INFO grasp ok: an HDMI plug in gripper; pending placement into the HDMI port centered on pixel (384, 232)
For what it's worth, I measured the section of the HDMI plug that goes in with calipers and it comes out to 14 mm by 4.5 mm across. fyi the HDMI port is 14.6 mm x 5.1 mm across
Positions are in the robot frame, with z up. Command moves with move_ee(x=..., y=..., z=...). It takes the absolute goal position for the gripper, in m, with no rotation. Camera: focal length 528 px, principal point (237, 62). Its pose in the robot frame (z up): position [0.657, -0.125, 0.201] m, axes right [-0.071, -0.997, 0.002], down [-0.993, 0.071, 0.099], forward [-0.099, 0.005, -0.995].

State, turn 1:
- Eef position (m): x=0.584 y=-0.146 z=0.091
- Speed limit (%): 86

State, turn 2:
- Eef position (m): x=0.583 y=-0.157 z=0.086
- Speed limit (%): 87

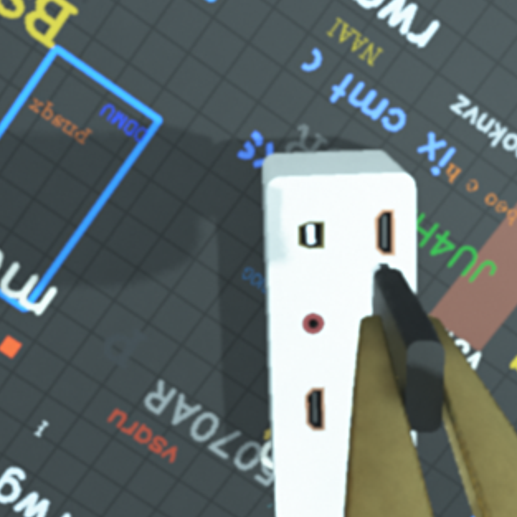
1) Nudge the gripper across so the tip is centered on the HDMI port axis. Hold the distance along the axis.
move_ee(x=0.581, y=-0.169, z=0.086)
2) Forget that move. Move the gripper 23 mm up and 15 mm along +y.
move_ee(x=0.583, y=-0.142, z=0.109)
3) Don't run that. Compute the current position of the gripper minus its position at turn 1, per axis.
x=-0.001 y=-0.011 z=-0.005
